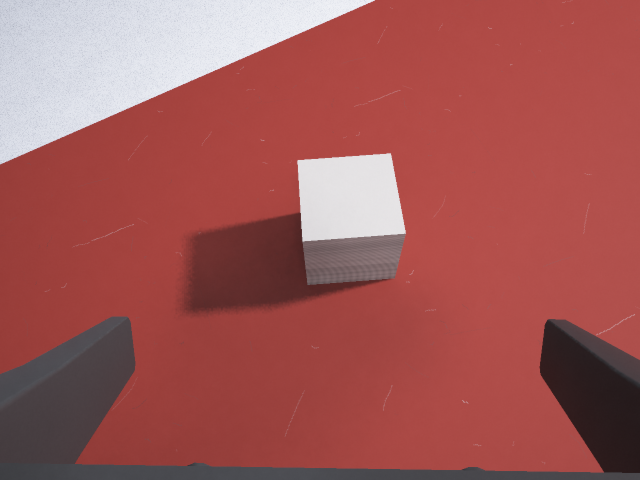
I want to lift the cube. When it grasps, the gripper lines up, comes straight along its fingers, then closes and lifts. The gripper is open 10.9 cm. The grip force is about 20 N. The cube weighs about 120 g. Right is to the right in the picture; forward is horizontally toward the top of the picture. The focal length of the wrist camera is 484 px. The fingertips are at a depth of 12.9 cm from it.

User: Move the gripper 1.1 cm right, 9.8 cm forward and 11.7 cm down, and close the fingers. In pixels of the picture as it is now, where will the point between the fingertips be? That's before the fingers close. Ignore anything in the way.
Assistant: [350, 242]

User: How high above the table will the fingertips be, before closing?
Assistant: 1.8 cm

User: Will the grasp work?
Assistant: Yes
